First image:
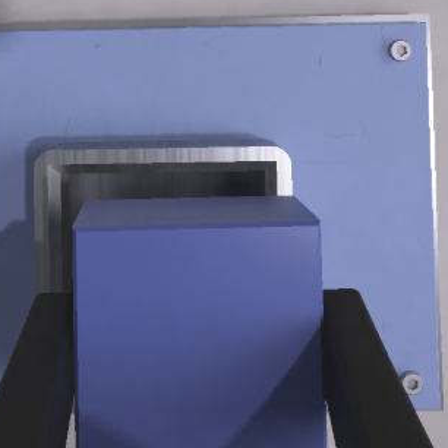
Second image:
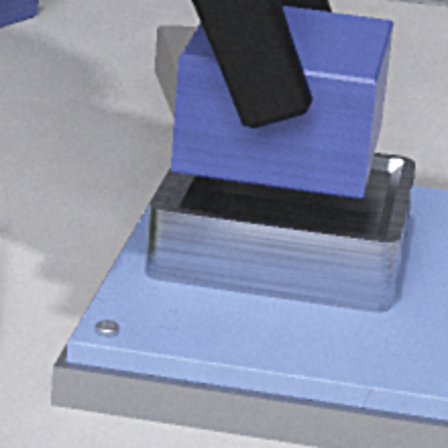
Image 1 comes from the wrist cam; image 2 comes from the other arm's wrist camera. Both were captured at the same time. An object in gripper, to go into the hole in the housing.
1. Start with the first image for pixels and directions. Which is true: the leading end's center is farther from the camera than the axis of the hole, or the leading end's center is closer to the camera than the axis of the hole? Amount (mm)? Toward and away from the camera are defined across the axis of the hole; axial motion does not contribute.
1 mm farther
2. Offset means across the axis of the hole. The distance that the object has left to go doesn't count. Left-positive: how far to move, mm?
5 mm
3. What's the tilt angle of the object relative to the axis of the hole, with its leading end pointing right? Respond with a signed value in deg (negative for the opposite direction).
-3
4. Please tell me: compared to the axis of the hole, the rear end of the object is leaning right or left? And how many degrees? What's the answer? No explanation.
3 degrees right
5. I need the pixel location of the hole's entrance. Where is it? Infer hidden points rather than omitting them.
(164,278)
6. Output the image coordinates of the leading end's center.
(191,302)
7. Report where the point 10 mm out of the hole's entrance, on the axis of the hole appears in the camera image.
(162,295)
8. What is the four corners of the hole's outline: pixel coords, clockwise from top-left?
(58,175), (265,172), (271,384), (61,386)
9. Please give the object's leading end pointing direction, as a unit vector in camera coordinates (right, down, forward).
[-0.02, 0.05, 1.00]
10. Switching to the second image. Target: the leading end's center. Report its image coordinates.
(280,150)
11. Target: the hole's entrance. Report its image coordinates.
(289,181)
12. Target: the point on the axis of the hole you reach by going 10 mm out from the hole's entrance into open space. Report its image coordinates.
(294,133)
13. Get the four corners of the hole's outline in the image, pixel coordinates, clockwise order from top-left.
(211,137), (392,162), (376,231), (175,202)
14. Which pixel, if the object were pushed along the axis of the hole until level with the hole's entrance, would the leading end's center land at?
(276,189)
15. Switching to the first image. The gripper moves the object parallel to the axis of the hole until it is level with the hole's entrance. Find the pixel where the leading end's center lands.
(191,288)
